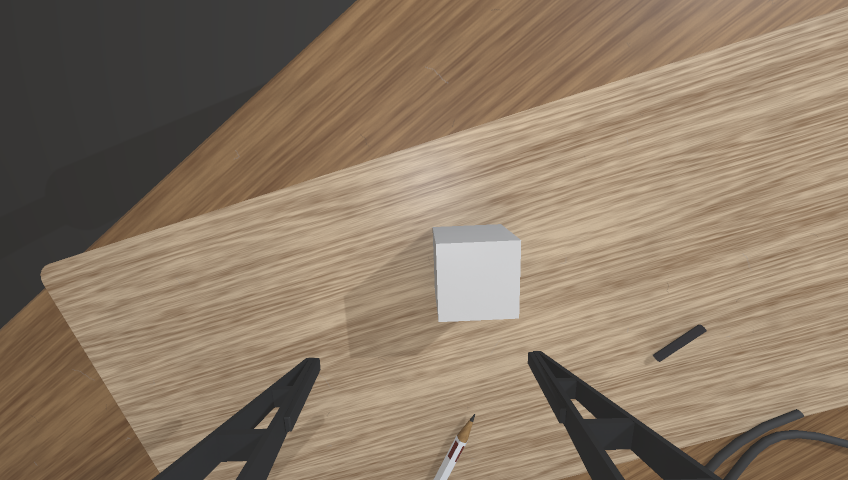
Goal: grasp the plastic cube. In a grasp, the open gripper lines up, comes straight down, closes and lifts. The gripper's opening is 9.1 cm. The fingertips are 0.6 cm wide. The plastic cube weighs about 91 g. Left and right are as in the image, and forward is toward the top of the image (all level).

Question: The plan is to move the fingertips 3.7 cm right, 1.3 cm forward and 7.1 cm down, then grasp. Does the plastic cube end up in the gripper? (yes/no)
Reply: yes
